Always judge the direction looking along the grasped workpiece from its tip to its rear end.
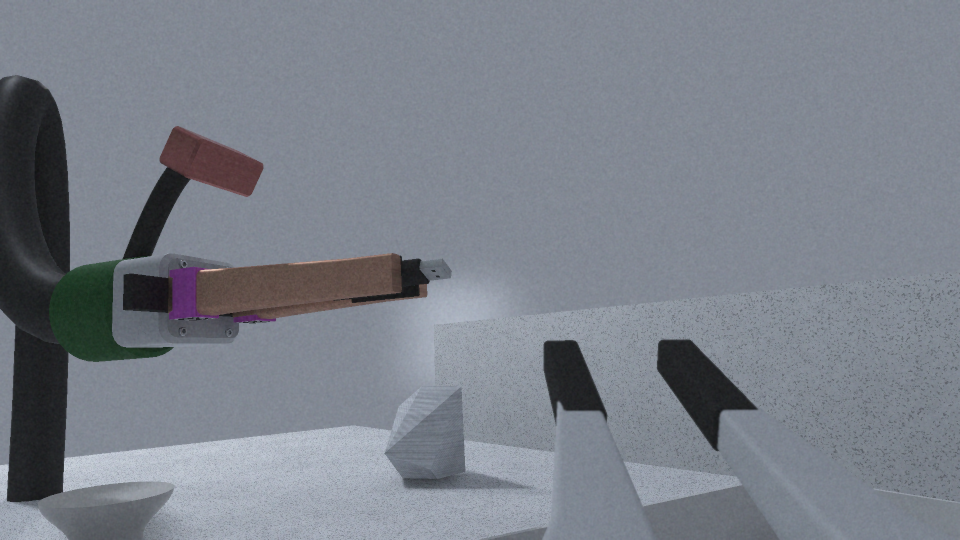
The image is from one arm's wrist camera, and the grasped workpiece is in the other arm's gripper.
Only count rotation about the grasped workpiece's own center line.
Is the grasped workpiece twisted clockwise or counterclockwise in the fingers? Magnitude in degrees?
Clockwise, 24 deg
